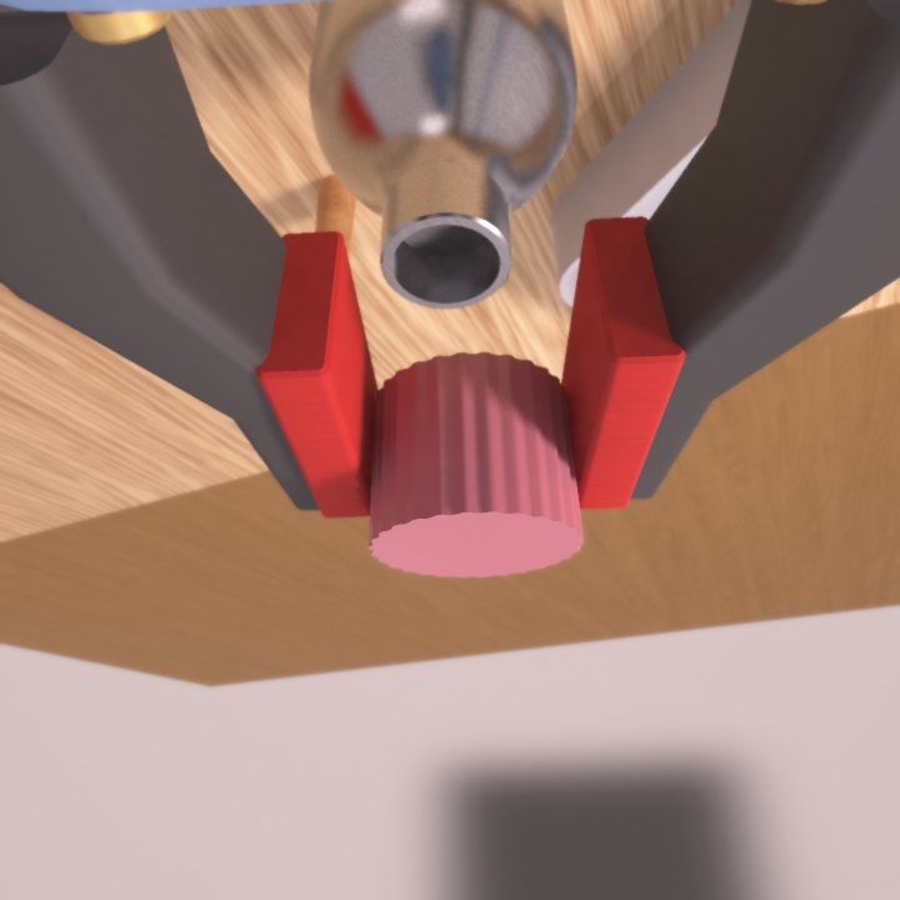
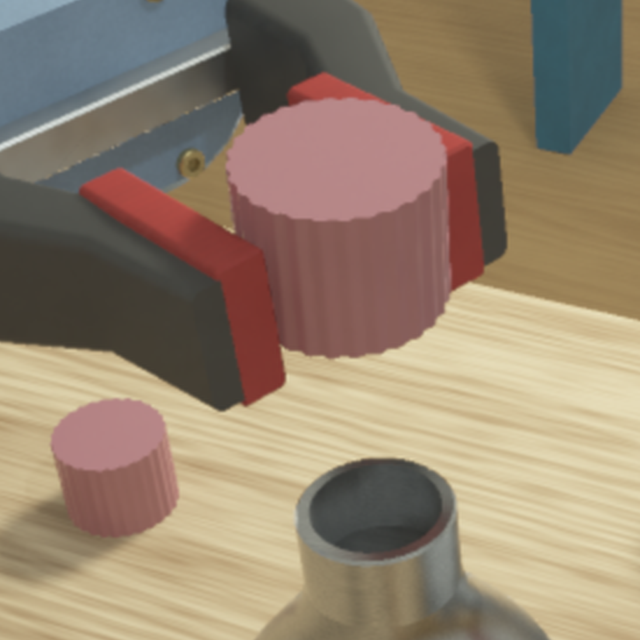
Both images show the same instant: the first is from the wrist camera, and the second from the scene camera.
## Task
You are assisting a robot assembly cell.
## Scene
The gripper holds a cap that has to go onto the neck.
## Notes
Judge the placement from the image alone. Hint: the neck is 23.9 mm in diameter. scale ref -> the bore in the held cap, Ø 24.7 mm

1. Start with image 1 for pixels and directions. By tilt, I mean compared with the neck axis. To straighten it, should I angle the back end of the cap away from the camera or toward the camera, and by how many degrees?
Toward the camera, 3 degrees

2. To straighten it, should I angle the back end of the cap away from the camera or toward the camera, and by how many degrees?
Toward the camera, 3 degrees

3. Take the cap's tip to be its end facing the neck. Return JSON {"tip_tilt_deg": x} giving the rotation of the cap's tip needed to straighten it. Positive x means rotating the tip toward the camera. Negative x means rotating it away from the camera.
{"tip_tilt_deg": -3}

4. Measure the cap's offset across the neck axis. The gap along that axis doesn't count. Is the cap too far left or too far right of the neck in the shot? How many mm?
Right, 3.3 mm

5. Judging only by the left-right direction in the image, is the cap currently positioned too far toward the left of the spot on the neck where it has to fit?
No

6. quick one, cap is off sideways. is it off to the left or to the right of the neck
to the right

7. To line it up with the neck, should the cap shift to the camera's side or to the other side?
the other side

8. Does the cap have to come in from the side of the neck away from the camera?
No
